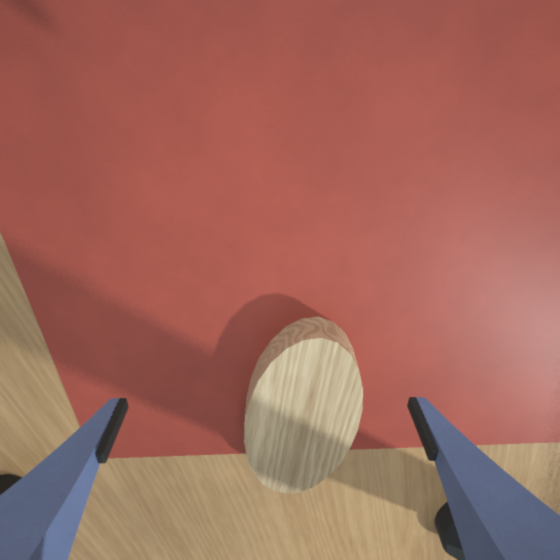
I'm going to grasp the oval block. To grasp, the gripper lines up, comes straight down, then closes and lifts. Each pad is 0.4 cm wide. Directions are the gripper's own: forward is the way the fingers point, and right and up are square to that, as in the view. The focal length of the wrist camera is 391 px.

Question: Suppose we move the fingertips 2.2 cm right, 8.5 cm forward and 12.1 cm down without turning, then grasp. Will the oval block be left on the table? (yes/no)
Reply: yes
